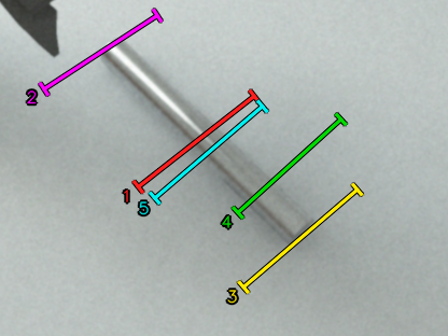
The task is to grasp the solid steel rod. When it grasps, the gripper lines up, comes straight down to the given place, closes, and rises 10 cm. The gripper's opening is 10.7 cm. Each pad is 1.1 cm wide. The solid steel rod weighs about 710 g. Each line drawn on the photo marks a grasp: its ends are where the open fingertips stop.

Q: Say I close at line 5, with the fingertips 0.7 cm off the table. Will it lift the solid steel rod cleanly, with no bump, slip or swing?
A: Yes.
